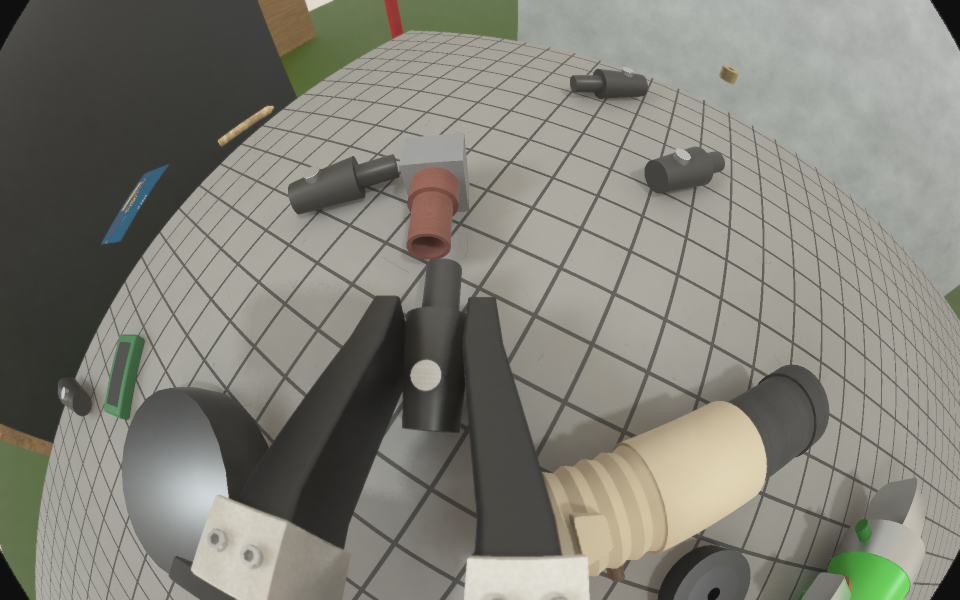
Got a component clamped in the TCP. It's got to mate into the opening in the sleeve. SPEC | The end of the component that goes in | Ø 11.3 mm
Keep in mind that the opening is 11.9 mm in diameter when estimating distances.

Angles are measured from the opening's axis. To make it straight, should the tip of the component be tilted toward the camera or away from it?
The tip should be tilted 3° away from the camera.
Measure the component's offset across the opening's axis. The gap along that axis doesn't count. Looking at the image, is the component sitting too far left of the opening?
No
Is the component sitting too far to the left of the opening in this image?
No
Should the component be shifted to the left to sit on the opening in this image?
Yes
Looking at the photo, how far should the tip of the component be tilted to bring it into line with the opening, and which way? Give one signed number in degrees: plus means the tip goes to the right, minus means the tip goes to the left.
-2°
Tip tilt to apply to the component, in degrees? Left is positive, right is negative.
+2°
